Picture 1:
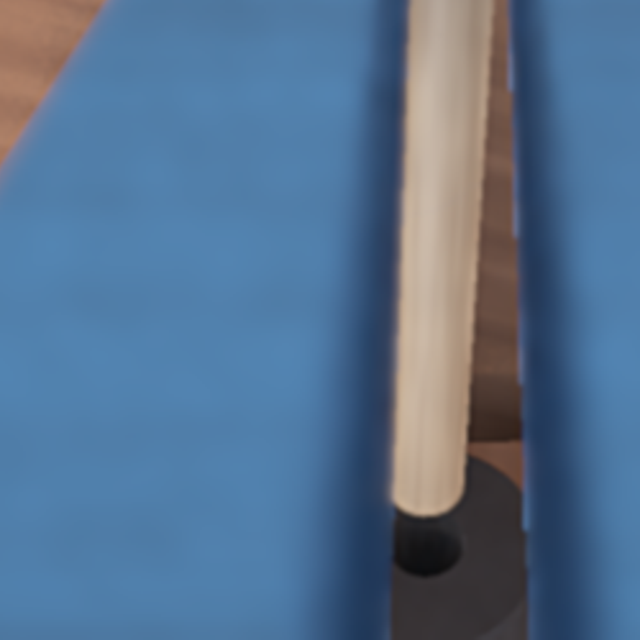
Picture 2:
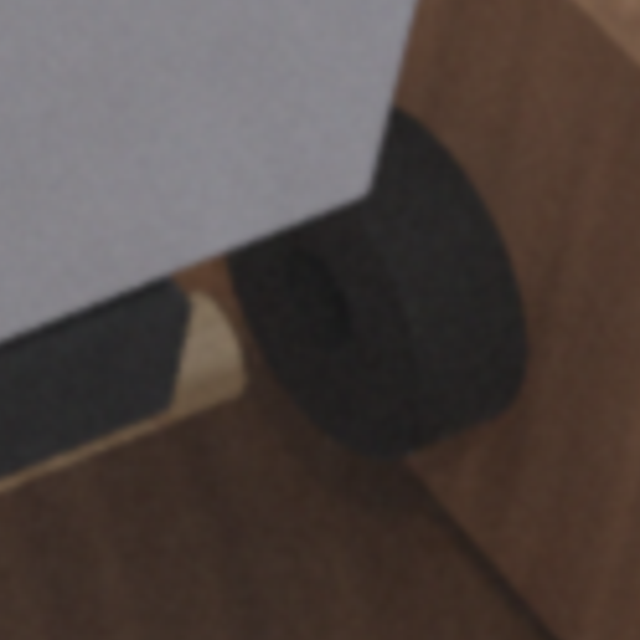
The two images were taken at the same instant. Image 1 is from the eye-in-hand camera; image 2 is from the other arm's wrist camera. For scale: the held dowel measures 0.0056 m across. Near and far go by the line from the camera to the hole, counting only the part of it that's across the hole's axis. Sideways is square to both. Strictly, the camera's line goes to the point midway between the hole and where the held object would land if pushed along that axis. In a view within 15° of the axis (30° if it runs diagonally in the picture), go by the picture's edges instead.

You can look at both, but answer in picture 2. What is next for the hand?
Tilt the held dowel's rear end 4 degrees nearer to the camera, pivoting on its tip. Then guide it straight in.
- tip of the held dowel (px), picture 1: (425, 483)
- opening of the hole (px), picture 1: (426, 542)
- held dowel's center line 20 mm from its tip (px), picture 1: (435, 266)
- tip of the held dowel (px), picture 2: (214, 343)
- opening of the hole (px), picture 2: (316, 300)
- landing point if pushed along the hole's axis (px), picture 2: (316, 300)
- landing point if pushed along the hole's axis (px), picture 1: (425, 542)

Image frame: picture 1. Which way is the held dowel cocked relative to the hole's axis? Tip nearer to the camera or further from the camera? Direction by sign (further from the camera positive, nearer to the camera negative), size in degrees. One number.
-2

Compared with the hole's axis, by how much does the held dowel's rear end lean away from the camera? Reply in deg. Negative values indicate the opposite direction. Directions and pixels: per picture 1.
+2
